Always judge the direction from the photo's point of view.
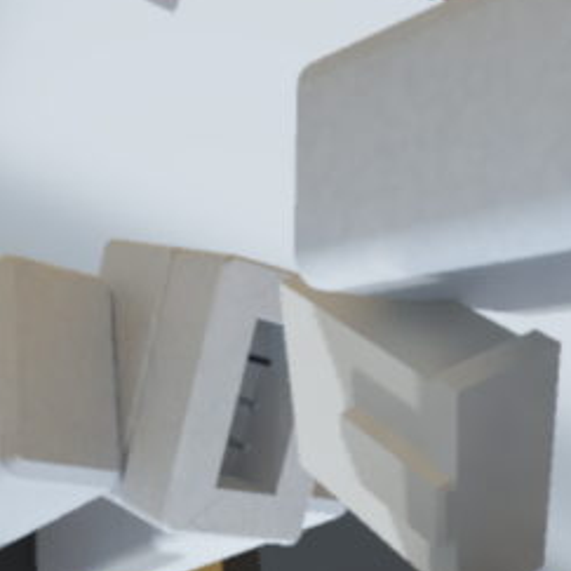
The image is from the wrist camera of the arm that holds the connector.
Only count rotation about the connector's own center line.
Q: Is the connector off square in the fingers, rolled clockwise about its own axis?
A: no
